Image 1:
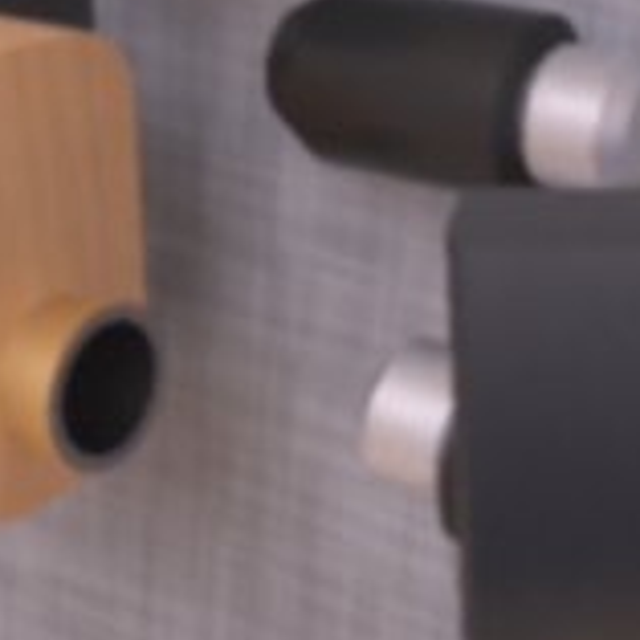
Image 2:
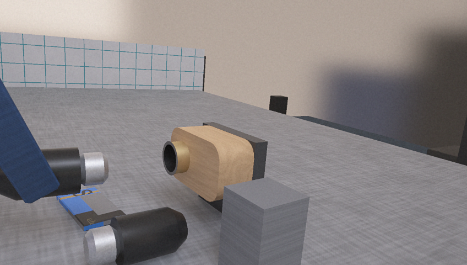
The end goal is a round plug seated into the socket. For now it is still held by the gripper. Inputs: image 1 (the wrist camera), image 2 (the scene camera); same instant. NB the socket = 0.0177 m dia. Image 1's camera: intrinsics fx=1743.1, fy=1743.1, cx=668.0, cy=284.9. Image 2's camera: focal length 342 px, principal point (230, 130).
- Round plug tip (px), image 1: (387, 401)
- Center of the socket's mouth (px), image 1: (110, 388)
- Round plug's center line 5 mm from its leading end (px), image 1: (425, 415)
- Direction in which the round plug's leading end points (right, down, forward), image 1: [-0.90, -0.28, 0.33]
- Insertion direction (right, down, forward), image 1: [-0.91, -0.19, 0.36]
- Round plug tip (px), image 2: (106, 167)
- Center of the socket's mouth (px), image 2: (169, 158)
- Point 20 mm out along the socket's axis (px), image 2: (139, 161)
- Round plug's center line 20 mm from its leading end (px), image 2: (65, 171)
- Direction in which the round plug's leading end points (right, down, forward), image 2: [0.86, -0.03, 0.50]
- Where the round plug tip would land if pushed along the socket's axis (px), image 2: (176, 158)
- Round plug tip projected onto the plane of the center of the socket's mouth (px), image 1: (94, 329)

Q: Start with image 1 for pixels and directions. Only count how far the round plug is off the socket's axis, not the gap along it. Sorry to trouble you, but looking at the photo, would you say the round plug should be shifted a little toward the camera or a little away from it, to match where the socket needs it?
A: away

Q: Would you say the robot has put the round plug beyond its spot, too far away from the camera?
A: No

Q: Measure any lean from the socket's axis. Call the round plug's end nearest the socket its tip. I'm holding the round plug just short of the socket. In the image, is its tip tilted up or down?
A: Up

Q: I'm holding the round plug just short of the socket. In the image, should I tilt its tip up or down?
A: Down
